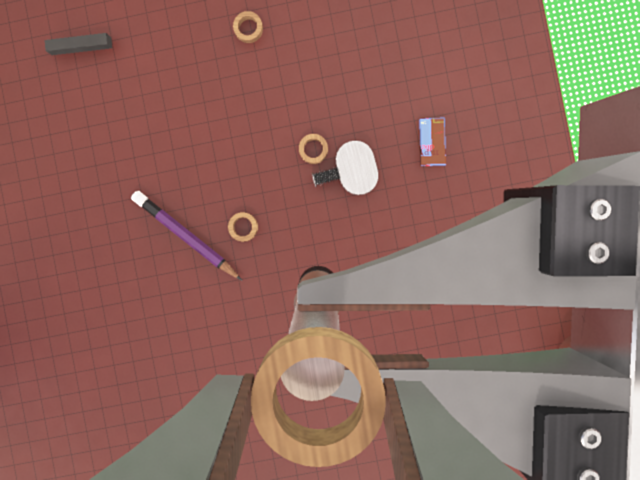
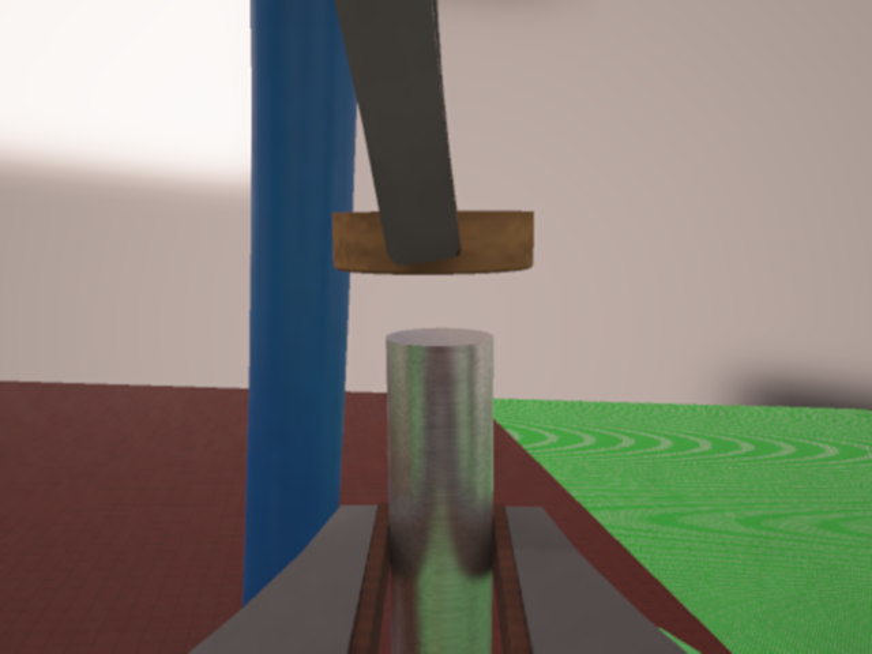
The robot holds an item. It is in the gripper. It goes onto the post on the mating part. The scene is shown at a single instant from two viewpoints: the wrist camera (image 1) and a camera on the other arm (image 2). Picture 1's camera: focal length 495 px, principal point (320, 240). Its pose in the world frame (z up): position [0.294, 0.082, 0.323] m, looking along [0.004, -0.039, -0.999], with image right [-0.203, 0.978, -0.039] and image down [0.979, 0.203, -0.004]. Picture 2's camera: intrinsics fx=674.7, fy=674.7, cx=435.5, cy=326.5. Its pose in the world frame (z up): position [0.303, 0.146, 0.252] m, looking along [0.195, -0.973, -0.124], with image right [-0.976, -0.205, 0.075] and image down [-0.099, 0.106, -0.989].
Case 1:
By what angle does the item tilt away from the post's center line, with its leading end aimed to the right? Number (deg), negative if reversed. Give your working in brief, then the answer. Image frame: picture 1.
Leading end at (318, 388)
10 mm back along its center line: (317, 417)
If it were straight, that would be at (317, 417)
The difference has a component of 0.0 px to the right
At about 7.76 px/mm, that's 0.0 / 7.76 = 0.0 mm
Its tail end leans asin(0.0 / 10) = 0° that way
=> 0
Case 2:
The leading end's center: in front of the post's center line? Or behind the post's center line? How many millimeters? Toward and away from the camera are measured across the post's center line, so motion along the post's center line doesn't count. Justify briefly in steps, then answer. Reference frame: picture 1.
Picture 1: leading end at (318, 388), post at (312, 369)
Picture 2: leading end at (433, 267), post at (439, 336)
Let g be the gap along the axis, d the offset away from picture 1's camera, and s the offset to the right in picture 1
s ≈ 1.2 mm
In picture 1 it looks 2.6 mm out along the axis: 0.33 g + 0.94 d - 0.02 s = 2.6
In picture 2 it looks 6.5 mm out along the axis: 0.99 g + 0.01 d - 0.17 s = 6.5
Solving: g = 6.8 mm, d = 0.4 mm
=> Behind, 0.4 mm
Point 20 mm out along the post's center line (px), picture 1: (308, 424)
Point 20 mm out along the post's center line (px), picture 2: (438, 124)
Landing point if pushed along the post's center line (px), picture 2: (434, 338)
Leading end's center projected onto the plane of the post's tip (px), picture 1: (319, 372)
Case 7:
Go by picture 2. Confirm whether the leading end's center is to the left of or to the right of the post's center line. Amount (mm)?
Left, 0.5 mm
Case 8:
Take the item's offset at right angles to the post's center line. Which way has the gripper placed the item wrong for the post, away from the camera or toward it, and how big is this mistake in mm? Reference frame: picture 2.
Toward the camera, 1.1 mm.
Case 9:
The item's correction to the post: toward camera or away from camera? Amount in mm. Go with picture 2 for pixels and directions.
Away from camera, 1.1 mm.
